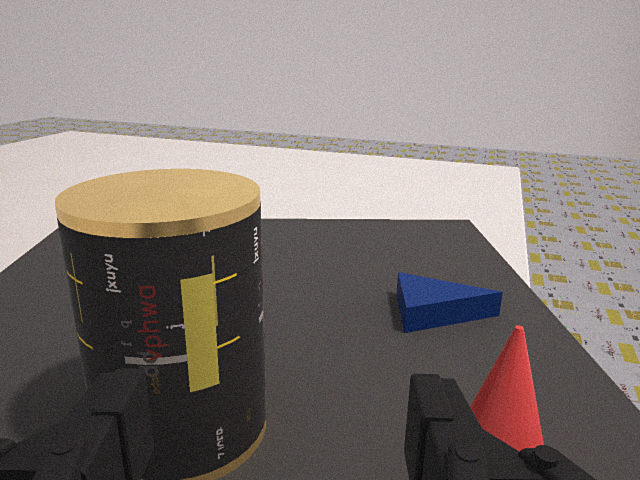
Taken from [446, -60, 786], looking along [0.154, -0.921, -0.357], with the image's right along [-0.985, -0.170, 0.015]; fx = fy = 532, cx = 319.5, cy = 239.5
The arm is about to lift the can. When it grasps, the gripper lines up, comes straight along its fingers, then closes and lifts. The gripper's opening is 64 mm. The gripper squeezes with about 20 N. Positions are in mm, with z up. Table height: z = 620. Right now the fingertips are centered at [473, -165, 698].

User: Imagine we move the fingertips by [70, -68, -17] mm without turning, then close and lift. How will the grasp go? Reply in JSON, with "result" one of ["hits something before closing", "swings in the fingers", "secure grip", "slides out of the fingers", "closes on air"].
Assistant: {"result": "hits something before closing"}

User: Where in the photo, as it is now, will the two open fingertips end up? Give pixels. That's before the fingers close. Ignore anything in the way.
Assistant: [68, 314] and [229, 316]
